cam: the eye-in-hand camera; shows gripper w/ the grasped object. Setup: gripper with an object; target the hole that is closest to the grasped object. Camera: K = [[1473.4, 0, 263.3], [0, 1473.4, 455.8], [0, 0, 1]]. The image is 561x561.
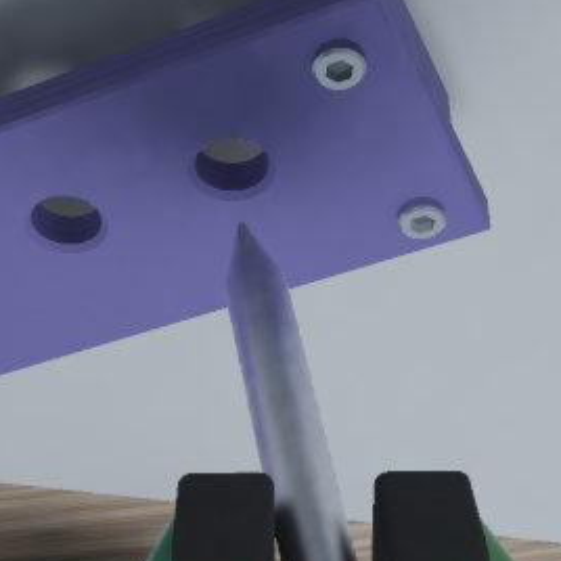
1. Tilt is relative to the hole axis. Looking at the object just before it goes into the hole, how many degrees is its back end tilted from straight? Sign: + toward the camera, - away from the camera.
+7.6°
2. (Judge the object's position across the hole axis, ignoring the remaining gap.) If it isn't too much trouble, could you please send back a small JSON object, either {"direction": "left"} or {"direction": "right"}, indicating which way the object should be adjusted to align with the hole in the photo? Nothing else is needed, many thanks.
{"direction": "left"}
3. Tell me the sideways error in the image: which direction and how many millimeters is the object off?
Right, 1.0 mm
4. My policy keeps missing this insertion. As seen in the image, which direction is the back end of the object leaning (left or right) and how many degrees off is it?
Right, 8.6 degrees
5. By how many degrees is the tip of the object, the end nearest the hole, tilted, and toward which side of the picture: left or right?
8.6° to the left
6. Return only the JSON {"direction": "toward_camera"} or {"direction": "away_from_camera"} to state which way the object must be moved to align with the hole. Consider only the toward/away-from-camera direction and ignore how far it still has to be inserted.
{"direction": "toward_camera"}
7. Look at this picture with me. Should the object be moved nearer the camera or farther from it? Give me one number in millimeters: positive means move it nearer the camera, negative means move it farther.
+2.1 mm
